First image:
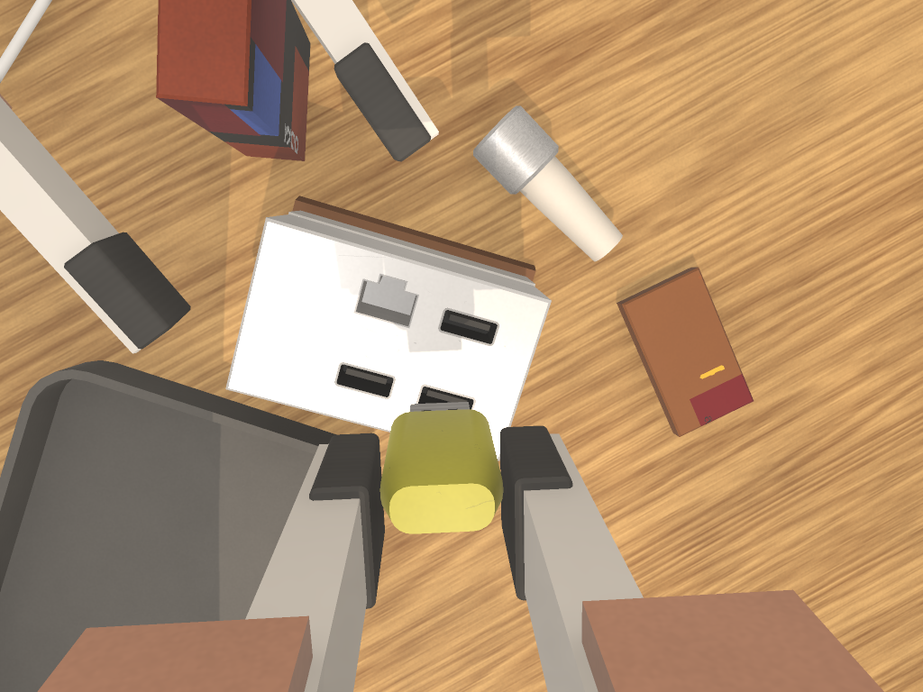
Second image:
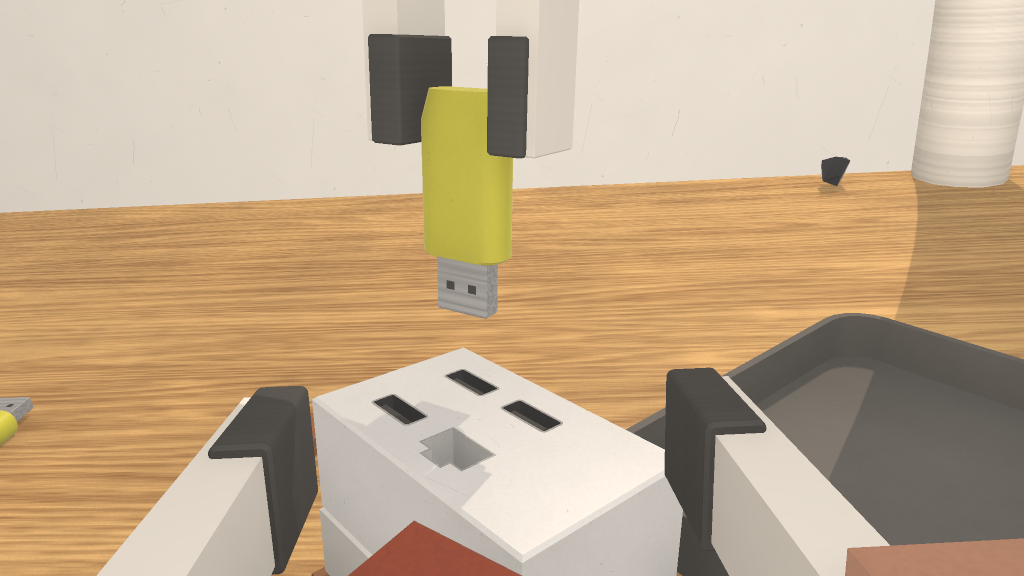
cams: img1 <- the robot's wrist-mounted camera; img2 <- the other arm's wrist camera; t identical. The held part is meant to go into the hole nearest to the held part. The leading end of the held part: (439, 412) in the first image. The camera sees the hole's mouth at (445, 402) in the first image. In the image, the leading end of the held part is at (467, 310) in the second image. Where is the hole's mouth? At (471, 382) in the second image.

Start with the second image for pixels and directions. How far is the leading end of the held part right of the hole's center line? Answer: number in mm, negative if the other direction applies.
-1
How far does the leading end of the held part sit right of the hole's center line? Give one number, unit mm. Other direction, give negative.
-1
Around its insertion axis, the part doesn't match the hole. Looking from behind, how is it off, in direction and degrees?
Counter-clockwise by 18°
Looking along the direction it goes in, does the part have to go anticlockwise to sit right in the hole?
No
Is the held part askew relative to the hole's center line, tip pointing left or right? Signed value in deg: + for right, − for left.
-1
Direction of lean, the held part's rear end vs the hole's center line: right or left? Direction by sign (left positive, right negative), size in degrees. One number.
-1
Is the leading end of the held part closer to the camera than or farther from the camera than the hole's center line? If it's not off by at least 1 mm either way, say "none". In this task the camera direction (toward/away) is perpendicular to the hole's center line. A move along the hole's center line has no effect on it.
closer
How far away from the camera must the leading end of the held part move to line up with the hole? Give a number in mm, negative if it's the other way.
4
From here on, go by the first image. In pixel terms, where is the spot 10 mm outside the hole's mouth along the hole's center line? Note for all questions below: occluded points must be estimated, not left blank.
(447, 416)
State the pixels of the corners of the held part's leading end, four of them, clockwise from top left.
(410, 403), (468, 401), (469, 422), (411, 424)
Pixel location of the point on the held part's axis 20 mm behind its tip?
(440, 447)
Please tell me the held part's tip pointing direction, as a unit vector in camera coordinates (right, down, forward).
[-0.04, -0.21, 0.98]
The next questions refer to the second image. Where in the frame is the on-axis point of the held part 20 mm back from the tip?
(467, 216)
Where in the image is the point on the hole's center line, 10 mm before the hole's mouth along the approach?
(470, 340)
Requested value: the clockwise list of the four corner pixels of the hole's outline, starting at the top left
(445, 375), (462, 369), (498, 388), (480, 395)
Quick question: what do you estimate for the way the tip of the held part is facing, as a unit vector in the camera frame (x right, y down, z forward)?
[-0.02, 0.94, 0.34]
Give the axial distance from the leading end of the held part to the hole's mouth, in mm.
19
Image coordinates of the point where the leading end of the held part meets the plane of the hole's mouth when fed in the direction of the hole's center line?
(468, 390)
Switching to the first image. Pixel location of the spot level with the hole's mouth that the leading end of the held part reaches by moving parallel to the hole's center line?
(438, 388)
